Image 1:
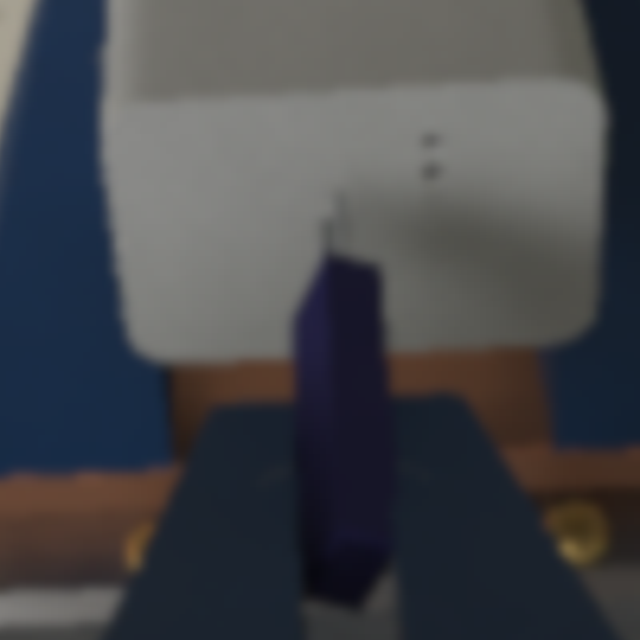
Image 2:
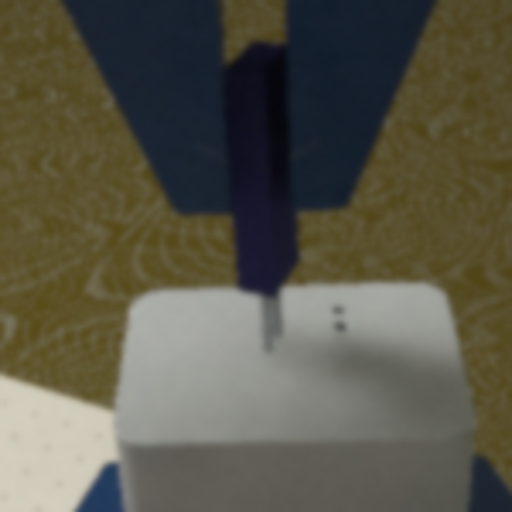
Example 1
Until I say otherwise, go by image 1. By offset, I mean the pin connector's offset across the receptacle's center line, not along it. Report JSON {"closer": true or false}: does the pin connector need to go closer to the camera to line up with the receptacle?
{"closer": true}
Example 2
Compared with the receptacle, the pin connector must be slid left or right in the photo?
Right
